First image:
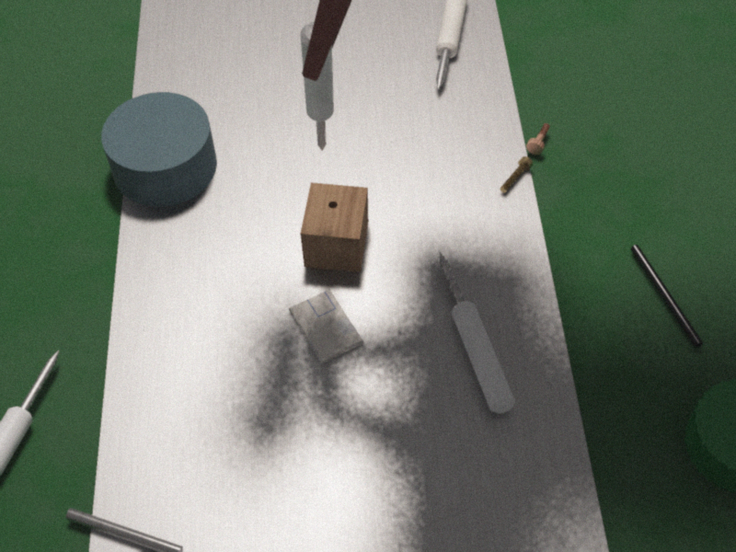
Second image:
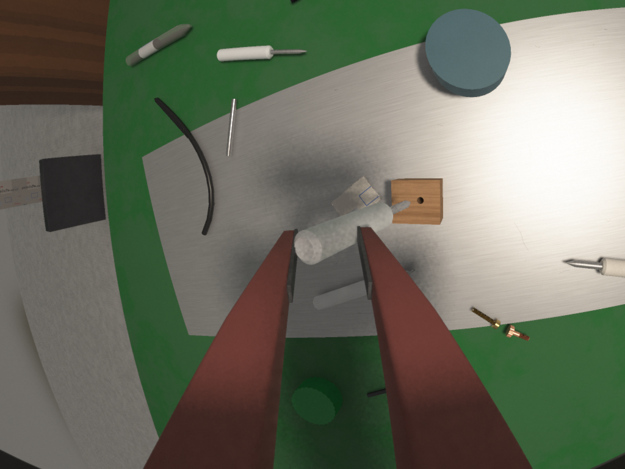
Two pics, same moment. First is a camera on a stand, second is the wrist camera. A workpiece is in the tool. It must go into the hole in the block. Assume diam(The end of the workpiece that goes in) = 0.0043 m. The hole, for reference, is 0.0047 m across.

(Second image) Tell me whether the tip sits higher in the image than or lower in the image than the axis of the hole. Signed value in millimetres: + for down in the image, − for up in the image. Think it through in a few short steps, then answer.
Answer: Tip at [410, 202], hole at [420, 200]
Gap along the axis ≈ 41.1 mm
Pushed straight in, it lands at [419, 195]
Its miss has a component of 4.9 px up in the image
Scale that way ≈ 1.47 px/mm
Offset = 4.9 / 1.47 = 3.3 mm
Final answer: -3.3
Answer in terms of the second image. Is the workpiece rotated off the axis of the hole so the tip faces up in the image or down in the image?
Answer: up
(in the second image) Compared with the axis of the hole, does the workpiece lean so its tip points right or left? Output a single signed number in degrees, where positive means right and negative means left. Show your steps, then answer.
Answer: Tip at [410, 202]
50 mm back along its center line: [368, 221]
If it were straight, that would be at [391, 215]
The difference has a component of 23.8 px left
At about 2.22 px/mm, that's 23.8 / 2.22 = 10.7 mm
Its rear end leans asin(10.7 / 50) = 12° that way, so its tip points right
Final answer: 12
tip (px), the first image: [322, 150]
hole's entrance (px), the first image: [332, 204]
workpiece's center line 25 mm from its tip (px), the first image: [320, 123]
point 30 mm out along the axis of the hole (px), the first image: [330, 166]
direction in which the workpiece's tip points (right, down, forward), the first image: [-0.02, 0.37, 0.93]
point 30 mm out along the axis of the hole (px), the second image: [413, 205]
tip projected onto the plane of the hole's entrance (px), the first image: [326, 204]
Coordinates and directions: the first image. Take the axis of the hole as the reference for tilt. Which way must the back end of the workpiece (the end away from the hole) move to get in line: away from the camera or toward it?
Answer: Away from the camera
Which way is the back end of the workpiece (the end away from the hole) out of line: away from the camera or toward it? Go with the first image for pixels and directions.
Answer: Toward it
